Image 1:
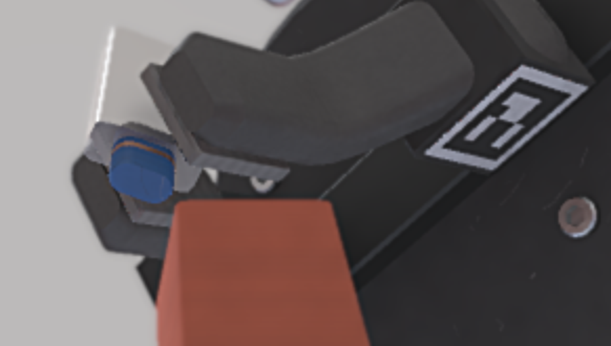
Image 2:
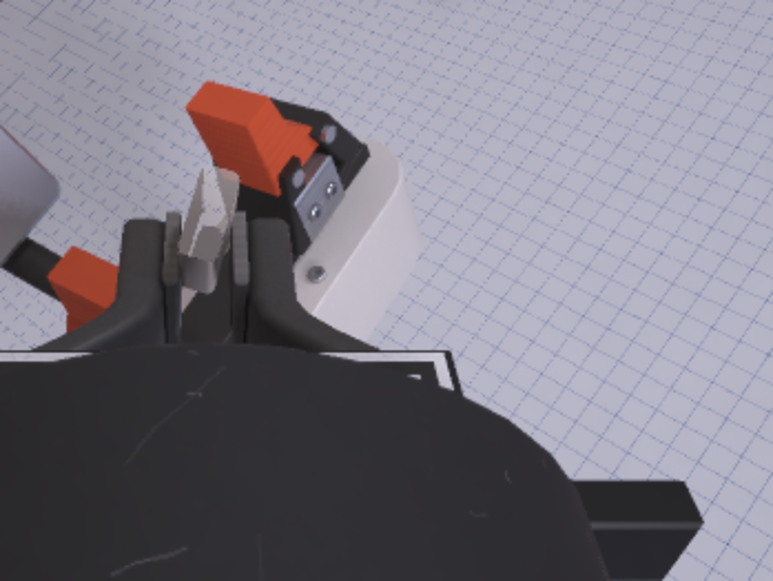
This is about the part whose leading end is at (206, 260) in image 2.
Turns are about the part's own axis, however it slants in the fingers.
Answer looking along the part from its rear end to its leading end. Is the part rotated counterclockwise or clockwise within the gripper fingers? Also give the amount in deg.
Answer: Clockwise, 16°

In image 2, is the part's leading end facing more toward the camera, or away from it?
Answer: Away

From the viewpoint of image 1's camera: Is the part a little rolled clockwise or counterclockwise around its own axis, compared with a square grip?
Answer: Counterclockwise
